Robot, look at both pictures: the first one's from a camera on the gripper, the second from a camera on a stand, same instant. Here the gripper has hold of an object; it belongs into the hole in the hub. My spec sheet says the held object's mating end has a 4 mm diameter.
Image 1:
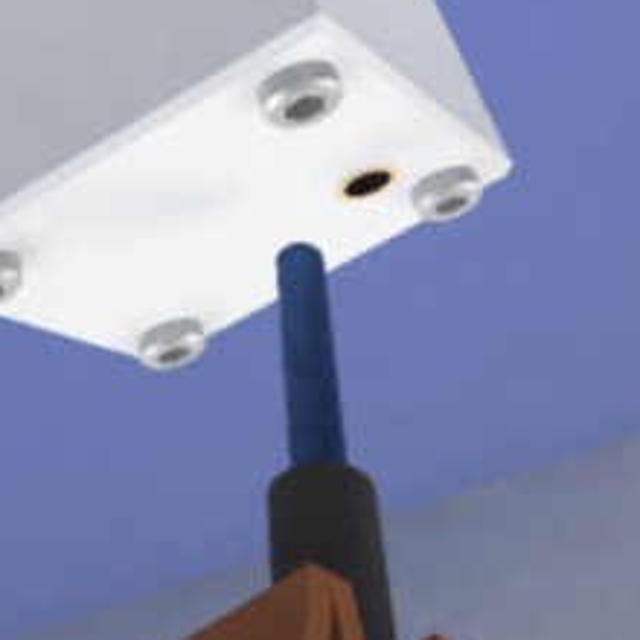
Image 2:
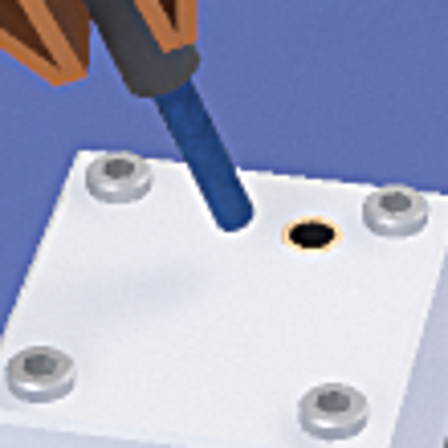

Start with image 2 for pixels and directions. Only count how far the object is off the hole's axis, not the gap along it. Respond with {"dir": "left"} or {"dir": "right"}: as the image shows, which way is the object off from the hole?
{"dir": "left"}
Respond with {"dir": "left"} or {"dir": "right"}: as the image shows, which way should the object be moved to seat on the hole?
{"dir": "right"}
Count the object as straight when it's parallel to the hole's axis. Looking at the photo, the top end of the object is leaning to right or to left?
left
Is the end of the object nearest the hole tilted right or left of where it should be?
right
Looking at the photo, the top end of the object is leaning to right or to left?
left
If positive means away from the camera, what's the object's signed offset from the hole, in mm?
-4 mm
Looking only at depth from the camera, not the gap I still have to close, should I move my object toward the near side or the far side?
Toward the far side.
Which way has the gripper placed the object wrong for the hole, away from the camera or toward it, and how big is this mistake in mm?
Toward the camera, 4 mm.
